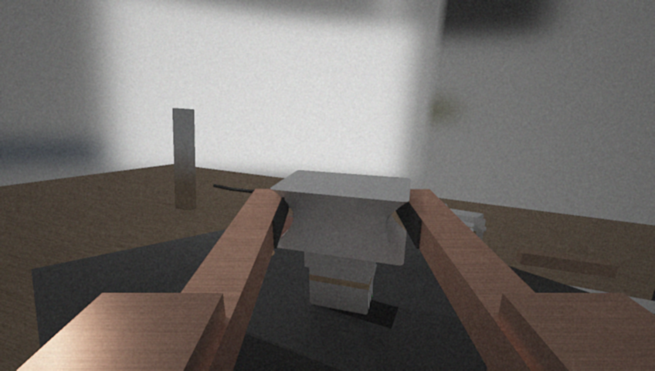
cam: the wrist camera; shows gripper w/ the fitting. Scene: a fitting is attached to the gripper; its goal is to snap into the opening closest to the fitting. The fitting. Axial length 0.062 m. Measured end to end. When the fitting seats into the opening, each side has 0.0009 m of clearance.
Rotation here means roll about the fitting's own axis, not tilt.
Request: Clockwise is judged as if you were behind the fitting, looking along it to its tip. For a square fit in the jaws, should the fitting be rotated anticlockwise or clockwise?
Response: Anticlockwise
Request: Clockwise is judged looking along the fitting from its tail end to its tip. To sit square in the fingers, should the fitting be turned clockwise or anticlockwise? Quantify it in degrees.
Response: Anticlockwise, 16°
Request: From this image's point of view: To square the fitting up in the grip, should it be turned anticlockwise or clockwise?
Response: Anticlockwise
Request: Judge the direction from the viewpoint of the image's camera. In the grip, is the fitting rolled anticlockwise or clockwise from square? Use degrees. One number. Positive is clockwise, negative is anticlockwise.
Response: 16
